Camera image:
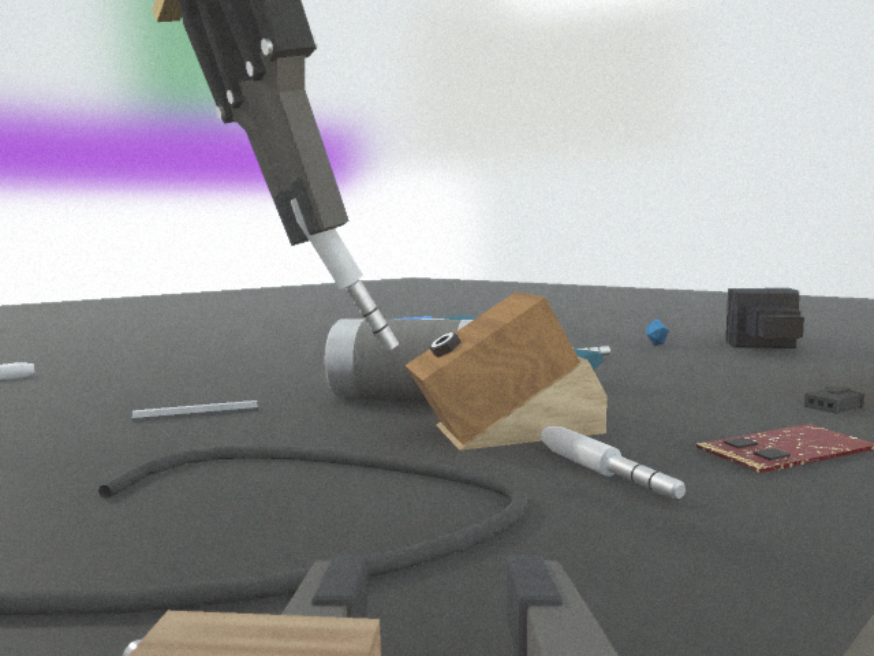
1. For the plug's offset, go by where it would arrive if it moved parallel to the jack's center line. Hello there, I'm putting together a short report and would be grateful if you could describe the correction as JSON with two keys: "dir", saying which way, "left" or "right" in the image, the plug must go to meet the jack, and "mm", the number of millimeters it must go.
{"dir": "right", "mm": 18.9}
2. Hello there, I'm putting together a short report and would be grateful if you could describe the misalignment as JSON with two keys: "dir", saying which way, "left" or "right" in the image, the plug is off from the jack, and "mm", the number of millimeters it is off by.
{"dir": "left", "mm": 18.9}
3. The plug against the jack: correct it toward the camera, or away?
away
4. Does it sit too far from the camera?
No.
